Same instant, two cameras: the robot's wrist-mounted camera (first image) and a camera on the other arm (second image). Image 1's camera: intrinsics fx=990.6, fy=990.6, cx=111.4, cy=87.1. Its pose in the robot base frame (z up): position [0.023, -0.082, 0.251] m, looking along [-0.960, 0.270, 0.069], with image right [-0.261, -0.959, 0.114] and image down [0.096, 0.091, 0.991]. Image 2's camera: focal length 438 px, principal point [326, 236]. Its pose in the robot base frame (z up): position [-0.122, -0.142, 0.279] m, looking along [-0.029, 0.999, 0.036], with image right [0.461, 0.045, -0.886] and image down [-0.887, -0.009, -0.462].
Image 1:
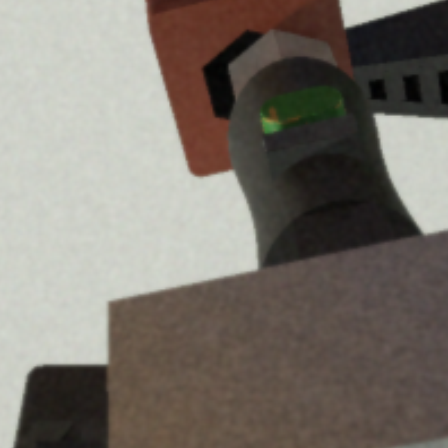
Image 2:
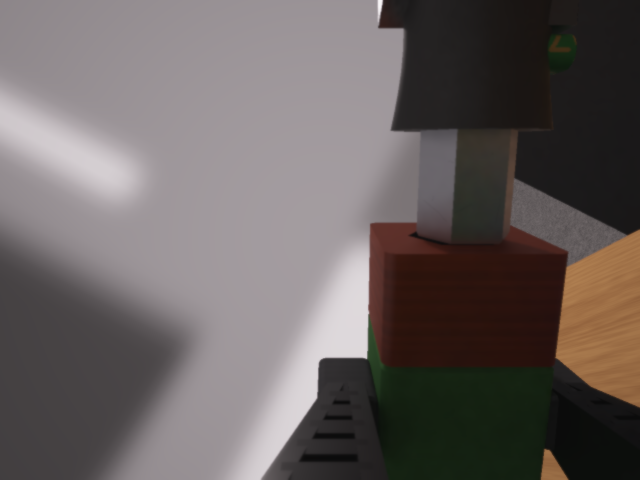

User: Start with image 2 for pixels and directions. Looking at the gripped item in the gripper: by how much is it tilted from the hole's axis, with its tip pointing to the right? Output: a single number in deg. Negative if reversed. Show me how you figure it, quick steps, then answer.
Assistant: Tip at [462, 235]
30 mm back along its center line: [475, 43]
If it were straight, that would be at [475, 43]
The difference has a component of 0.7 px to the left
At about 6.92 px/mm, that's 0.7 / 6.92 = 0.1 mm
Its tail end leans asin(0.1 / 30) = 0° that way
=> 0
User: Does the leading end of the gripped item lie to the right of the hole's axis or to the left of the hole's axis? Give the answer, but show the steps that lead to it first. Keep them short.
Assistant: Tip at [462, 235], hole at [454, 235]
Gap along the axis ≈ 0.7 mm
Pushed straight in, it lands at [462, 239]
Its miss has a component of 7.9 px to the right
Scale that way ≈ 6.12 px/mm
Offset = 7.9 / 6.12 = 1.3 mm
=> right
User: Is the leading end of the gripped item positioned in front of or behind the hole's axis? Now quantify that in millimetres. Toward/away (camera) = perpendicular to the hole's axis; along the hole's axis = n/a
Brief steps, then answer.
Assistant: Image 2: tip at [462, 235], hole at [454, 235]
Image 1: tip at [281, 75], hole at [258, 80]
Let g be the gap along the axis, d the offset away from image 2's camera, and s the offset to the right in image 2
s ≈ 1.3 mm
In image 2 it looks 0.1 mm out along the axis: 0.98 g + 0.2 d = 0.1
In image 1 it looks 3.2 mm across the axis (right is positive): -0.94 d + 0.34 s = 3.2
Solving: g = 0.7 mm, d = -2.9 mm
=> 2.9 mm in front
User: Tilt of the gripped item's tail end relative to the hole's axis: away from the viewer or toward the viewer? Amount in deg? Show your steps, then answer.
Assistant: If it were straight, the gripped item would be seen about 78° from end-on
It's seen about 79° from end-on
Its tail end leans 79 - 78 = 1° away from the viewer, so its tip points toward the viewer
=> 1° away
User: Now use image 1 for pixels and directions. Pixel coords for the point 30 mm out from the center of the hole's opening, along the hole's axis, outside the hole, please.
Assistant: [297, 215]
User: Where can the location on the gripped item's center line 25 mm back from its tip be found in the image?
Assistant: [315, 184]
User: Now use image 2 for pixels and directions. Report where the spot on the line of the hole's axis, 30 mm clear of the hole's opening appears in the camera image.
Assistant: [466, 51]
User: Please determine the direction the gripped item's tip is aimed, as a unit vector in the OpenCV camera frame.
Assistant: [0.00, 0.98, 0.20]
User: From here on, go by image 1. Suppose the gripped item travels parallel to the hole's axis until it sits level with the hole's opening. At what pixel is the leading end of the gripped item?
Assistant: [281, 72]
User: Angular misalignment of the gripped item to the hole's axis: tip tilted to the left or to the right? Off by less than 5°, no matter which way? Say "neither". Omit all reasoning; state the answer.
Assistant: neither
